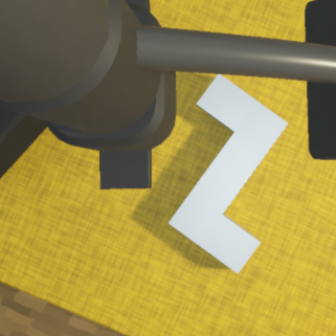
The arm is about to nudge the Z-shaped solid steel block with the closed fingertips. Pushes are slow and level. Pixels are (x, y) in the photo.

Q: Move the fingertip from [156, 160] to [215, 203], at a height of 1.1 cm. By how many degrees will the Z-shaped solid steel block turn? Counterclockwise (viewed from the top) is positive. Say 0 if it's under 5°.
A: 22

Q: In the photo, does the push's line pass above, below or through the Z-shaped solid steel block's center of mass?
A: Below it

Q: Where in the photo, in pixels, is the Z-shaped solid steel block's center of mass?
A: [228, 173]

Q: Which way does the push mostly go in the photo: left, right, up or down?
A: right
